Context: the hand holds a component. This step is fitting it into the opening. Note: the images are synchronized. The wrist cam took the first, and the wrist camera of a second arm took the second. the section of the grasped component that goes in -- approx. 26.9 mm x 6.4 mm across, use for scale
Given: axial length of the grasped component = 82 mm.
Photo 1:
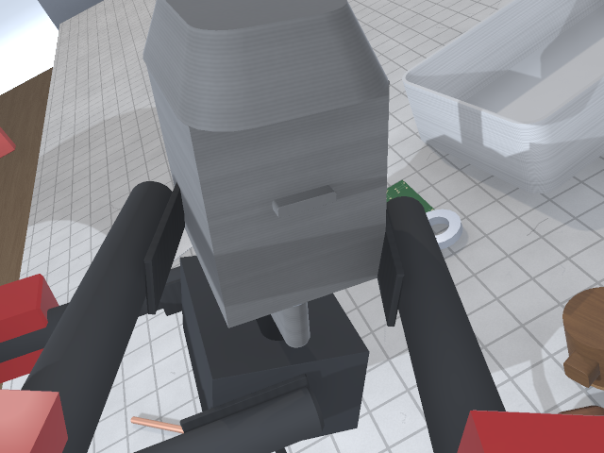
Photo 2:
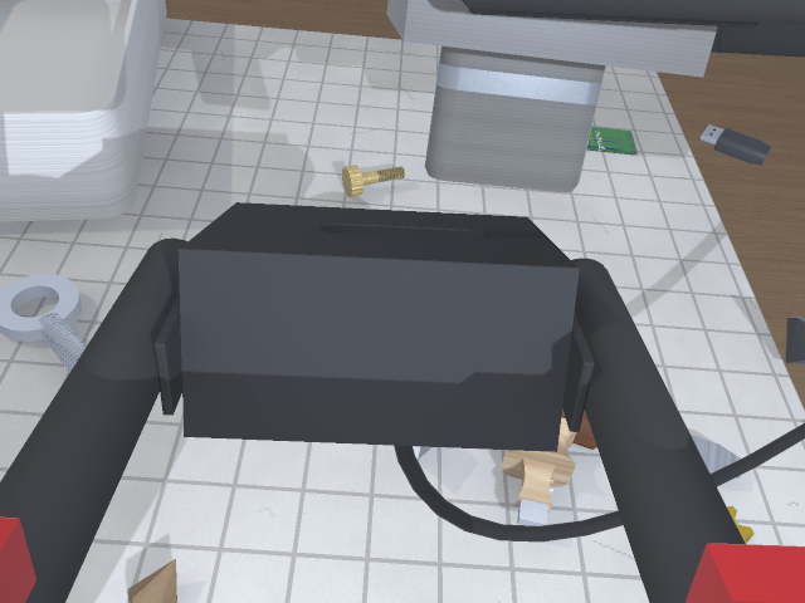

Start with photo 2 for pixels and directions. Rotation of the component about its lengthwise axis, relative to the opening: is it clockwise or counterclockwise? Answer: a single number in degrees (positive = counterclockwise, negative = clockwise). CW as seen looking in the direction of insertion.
4

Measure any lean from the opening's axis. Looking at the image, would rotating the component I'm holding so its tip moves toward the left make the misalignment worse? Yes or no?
Yes

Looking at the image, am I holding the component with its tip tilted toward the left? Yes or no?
Yes

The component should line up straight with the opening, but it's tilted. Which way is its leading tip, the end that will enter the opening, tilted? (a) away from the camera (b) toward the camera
a

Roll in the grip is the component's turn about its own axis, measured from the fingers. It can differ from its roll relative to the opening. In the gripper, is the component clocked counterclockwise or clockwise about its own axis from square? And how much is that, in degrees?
Counterclockwise, 23°

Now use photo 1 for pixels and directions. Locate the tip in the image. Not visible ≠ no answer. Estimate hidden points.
(283, 314)

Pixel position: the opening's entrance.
(268, 308)

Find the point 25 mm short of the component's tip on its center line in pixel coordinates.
(274, 240)

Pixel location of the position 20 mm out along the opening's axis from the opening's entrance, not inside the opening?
(270, 251)

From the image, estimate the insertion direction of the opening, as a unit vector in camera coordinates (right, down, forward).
[-0.07, 0.87, 0.49]

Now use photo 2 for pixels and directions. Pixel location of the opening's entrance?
(406, 231)

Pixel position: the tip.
(501, 181)

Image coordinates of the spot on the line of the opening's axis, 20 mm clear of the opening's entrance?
(412, 114)

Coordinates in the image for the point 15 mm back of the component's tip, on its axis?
(517, 92)

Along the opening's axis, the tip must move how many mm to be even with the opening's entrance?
9.6 mm

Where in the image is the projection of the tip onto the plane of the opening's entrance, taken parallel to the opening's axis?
(496, 236)

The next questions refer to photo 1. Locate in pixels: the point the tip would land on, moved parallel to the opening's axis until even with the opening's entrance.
(281, 342)
